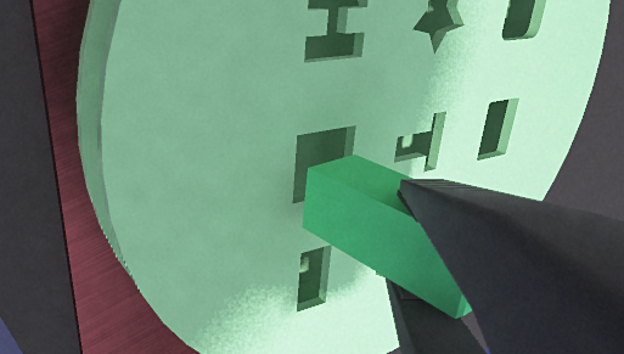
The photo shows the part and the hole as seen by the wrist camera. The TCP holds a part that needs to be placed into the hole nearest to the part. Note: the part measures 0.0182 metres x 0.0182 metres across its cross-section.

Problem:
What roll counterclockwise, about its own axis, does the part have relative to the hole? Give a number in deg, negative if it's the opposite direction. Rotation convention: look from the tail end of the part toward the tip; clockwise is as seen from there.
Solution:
0
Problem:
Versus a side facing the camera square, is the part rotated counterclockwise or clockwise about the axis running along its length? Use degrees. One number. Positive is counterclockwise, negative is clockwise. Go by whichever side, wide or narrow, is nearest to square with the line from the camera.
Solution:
32
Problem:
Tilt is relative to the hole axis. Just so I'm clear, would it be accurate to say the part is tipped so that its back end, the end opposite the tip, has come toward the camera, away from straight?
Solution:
No
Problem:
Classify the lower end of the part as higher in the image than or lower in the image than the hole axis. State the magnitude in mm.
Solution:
lower, 6 mm
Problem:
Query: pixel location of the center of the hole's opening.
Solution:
[324, 164]
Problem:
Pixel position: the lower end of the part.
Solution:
[326, 189]
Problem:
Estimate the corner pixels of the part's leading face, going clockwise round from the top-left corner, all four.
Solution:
[307, 169], [349, 157], [342, 207], [302, 221]
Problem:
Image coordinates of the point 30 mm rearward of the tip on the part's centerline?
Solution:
[413, 233]
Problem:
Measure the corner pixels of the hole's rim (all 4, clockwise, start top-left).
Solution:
[297, 135], [356, 125], [348, 190], [292, 203]
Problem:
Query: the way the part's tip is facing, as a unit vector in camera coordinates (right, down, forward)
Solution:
[-0.57, -0.39, 0.72]
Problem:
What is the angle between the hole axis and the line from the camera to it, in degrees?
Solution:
43°
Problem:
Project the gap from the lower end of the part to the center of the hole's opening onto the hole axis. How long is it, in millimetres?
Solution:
6 mm
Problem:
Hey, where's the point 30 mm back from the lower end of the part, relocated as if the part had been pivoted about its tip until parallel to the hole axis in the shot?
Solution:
[403, 233]
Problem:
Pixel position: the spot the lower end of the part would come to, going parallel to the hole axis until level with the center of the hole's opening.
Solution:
[314, 182]
